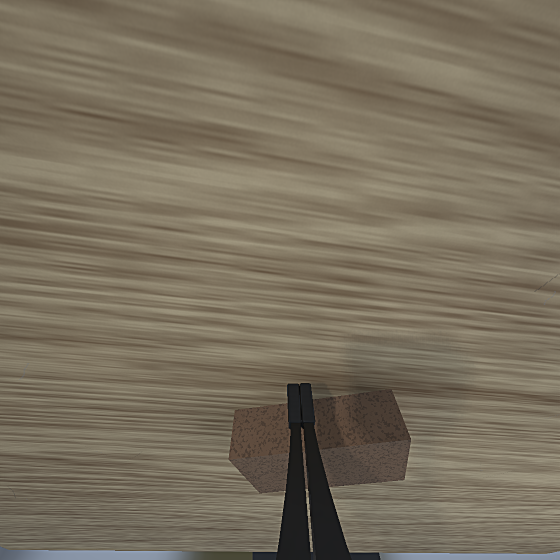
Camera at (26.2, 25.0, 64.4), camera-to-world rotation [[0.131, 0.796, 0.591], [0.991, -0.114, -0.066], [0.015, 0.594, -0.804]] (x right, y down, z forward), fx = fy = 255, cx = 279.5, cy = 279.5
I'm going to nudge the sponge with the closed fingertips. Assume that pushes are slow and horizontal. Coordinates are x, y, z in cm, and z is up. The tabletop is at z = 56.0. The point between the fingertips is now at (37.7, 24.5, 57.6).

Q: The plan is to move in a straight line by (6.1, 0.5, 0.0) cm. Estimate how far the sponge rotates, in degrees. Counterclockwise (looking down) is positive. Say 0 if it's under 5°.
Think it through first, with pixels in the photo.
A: The push goes from (298, 387) to (315, 440).
In the photo, it goes mostly down.
The center of mass is at (320, 445).
The push's line passes through the center of mass.
Pushing down, through the center of mass, slides it with almost no turn.
Answer: 0

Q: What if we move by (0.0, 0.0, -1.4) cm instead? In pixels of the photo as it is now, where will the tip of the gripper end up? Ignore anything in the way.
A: (296, 362)

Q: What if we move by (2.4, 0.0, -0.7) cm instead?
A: (301, 398)

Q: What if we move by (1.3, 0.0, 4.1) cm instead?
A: (309, 507)
